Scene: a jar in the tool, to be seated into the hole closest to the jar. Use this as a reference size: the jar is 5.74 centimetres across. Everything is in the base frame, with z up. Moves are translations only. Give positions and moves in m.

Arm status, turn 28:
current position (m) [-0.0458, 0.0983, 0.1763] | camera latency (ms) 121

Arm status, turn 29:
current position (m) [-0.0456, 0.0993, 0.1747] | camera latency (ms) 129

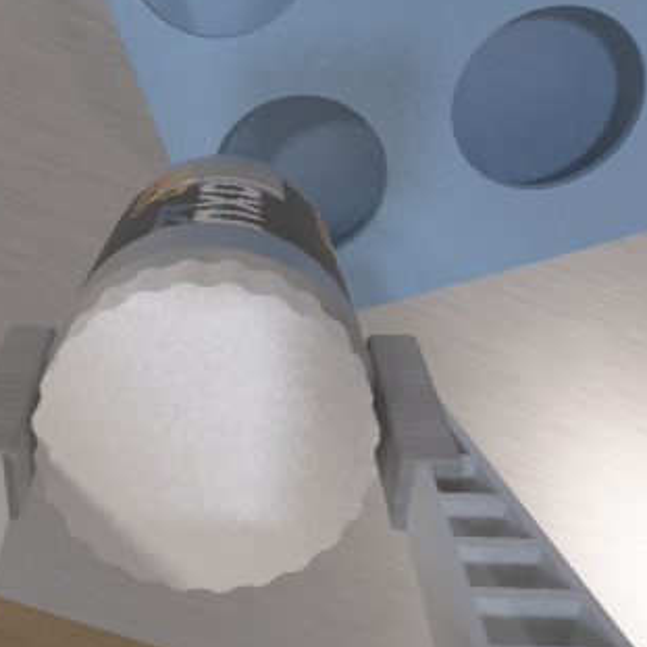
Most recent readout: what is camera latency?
129 ms

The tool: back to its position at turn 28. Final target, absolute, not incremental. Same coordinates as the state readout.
[-0.0458, 0.0983, 0.1763]
